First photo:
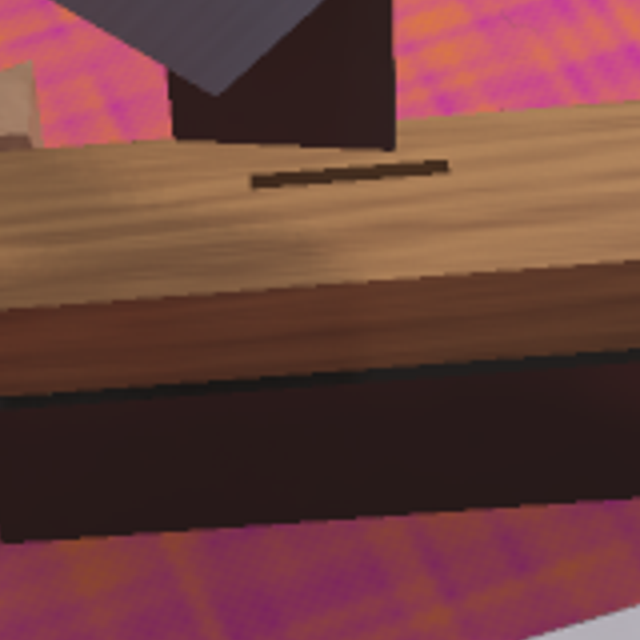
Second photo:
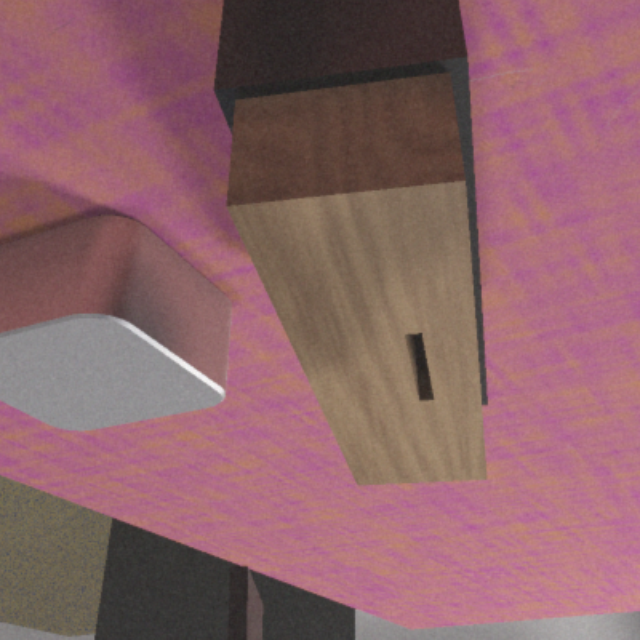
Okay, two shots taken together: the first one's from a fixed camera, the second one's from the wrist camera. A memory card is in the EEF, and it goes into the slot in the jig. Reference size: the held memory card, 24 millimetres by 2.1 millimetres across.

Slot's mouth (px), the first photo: (349, 174)
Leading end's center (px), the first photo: (284, 140)
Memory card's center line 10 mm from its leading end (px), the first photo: (280, 71)
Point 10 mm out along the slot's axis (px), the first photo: (345, 116)
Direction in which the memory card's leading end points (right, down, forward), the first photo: [0.07, 0.65, 0.75]
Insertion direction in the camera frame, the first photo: [0.09, 0.63, 0.77]
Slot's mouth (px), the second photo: (420, 369)
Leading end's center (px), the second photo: (247, 585)
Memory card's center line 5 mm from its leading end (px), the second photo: (247, 630)
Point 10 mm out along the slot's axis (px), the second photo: (425, 434)
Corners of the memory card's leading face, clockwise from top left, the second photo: (230, 565), (248, 565), (262, 602), (247, 603)
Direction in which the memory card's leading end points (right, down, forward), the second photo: [-0.02, -0.79, 0.61]
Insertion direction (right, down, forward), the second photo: [0.01, -0.78, 0.63]
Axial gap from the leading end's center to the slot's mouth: 30.4 mm
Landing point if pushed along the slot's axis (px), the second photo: (258, 361)
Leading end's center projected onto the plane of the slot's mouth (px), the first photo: (302, 324)
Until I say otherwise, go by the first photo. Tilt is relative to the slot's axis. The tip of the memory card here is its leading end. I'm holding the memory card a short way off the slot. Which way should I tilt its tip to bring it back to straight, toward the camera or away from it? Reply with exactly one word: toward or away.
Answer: away
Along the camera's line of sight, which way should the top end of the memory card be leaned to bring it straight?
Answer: Toward the camera
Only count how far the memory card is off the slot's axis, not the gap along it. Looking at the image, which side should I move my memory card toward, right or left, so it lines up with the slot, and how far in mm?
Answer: Right, 7.0 mm
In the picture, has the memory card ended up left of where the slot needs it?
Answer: Yes
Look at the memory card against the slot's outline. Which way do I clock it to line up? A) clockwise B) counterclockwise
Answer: B
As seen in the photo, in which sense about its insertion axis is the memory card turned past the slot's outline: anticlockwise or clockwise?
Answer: clockwise
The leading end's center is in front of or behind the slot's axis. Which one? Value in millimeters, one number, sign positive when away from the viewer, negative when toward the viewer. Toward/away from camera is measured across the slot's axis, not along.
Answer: -23.6
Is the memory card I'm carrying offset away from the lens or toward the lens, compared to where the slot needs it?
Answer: It's offset toward the lens.
